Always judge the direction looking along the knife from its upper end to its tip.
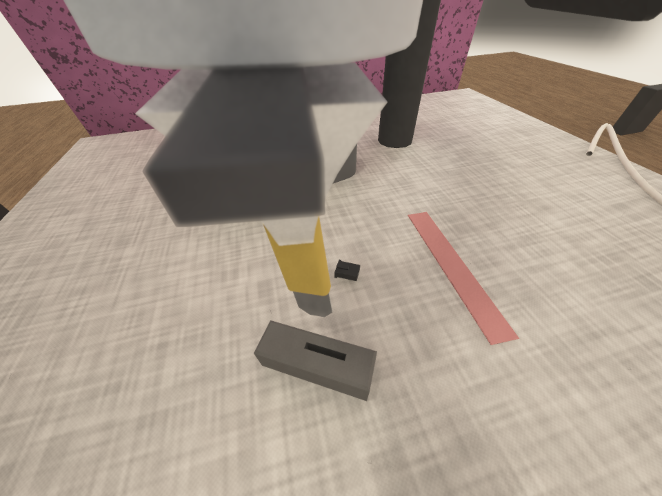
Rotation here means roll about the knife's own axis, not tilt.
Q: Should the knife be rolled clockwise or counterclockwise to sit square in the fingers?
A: counterclockwise
